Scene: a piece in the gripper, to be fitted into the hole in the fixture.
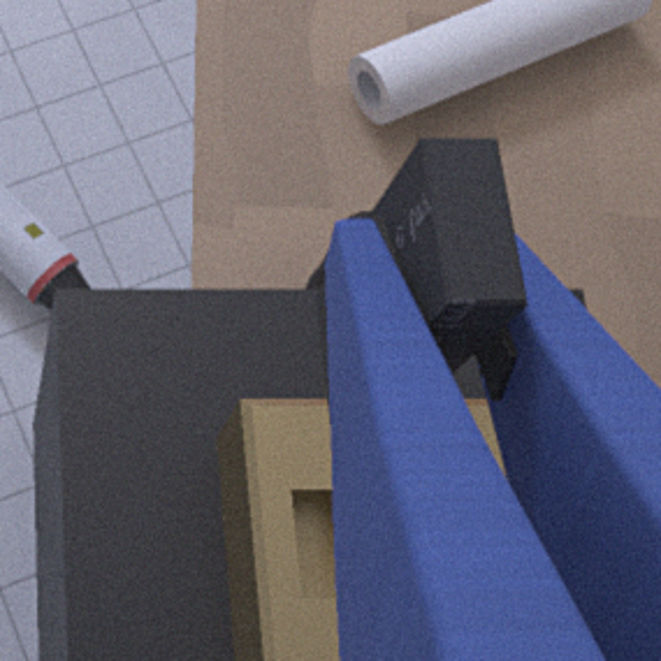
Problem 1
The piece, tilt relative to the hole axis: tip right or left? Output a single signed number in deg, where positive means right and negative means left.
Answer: 0

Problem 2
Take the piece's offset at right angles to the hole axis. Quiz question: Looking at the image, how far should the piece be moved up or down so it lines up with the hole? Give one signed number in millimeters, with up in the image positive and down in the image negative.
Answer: -3.7 mm

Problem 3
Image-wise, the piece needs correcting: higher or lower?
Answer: Lower

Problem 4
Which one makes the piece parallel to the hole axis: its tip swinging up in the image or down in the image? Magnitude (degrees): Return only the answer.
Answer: 0°

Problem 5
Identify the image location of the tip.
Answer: [351, 362]

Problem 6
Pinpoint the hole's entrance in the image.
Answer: [323, 543]

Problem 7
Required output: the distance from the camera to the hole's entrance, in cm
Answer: 24.6 cm

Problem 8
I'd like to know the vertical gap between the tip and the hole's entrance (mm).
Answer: 85.6 mm

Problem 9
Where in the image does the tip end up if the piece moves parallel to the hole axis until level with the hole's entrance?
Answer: [222, 519]

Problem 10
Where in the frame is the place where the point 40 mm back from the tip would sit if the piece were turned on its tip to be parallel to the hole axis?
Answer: [469, 219]
